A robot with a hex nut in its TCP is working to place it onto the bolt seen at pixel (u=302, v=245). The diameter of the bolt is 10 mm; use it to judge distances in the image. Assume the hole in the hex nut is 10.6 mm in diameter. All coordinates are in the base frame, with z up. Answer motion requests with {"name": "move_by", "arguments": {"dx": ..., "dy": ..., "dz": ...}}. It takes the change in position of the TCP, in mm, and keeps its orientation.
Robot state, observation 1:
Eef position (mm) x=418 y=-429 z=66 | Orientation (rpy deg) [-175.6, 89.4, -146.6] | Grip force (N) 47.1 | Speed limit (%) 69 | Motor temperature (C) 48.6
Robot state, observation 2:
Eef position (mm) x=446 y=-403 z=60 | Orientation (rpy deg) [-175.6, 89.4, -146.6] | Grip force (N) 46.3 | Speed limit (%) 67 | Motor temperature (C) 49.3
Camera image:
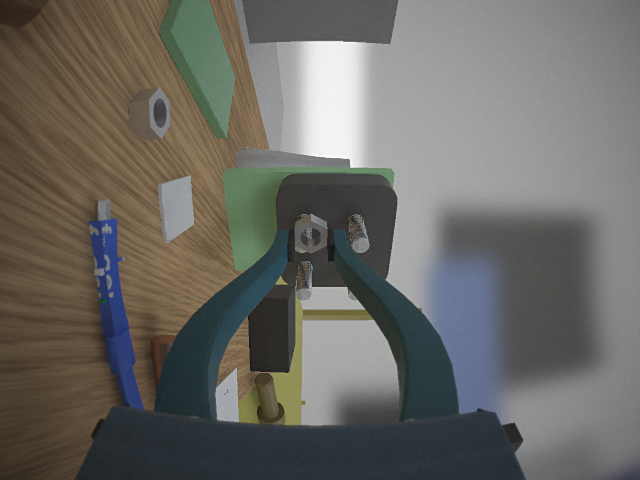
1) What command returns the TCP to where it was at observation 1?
{"name": "move_by", "arguments": {"dx": -28, "dy": -26, "dz": 6}}
